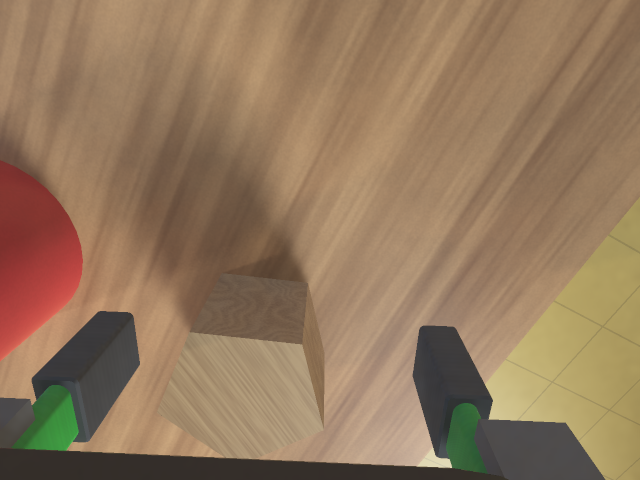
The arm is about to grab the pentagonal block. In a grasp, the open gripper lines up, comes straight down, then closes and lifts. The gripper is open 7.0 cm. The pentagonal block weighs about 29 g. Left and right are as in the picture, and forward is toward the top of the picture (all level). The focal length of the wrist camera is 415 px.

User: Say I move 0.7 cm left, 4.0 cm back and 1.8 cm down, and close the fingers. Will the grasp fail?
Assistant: Yes.

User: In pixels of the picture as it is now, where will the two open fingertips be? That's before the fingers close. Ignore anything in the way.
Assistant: [157, 412] and [371, 422]
